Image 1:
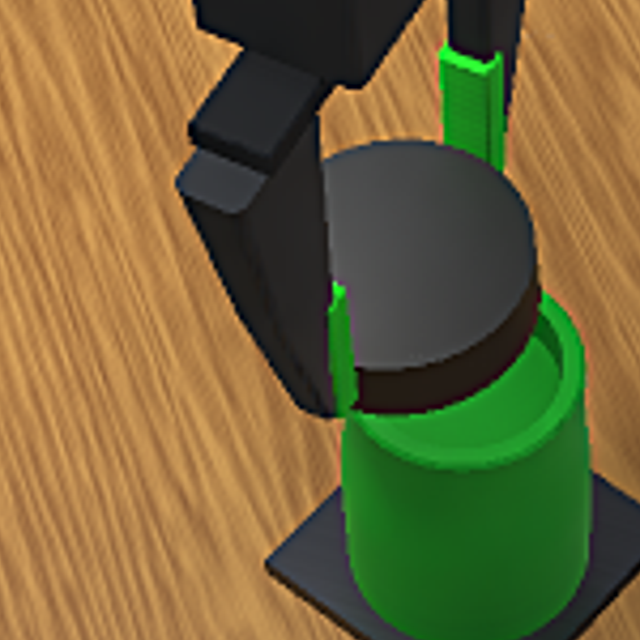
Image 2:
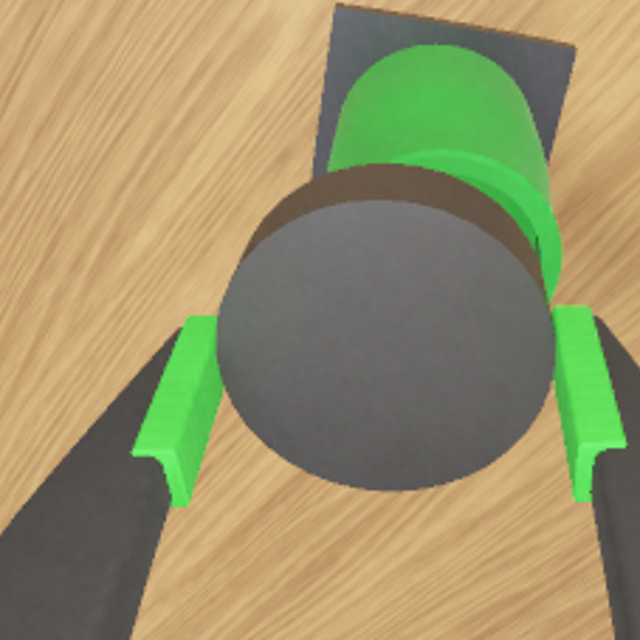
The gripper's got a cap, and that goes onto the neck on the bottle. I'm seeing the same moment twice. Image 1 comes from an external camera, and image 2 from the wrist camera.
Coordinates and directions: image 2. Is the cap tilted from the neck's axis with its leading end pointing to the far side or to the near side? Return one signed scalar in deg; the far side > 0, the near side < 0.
3
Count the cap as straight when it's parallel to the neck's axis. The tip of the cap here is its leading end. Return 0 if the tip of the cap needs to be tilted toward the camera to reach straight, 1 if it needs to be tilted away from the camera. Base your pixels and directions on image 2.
0
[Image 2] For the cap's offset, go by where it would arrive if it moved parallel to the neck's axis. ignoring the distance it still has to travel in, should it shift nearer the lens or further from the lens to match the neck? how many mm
further from the lens, 7.5 mm
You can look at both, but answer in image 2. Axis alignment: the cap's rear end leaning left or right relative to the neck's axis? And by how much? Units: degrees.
left, 2°
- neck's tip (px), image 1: [462, 363]
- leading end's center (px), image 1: [403, 300]
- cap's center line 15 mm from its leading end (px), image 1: [395, 256]
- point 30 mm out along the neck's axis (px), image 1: [460, 280]
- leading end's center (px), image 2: [390, 310]
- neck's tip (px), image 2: [440, 265]
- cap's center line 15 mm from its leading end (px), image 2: [384, 354]
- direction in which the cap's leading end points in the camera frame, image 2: [0.06, -0.54, 0.84]
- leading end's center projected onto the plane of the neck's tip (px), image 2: [394, 233]
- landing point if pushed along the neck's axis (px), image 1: [408, 382]
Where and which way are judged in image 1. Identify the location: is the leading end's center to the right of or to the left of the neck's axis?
left
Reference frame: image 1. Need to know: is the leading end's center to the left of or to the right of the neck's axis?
left
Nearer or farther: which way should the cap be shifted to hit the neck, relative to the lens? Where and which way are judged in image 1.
Farther
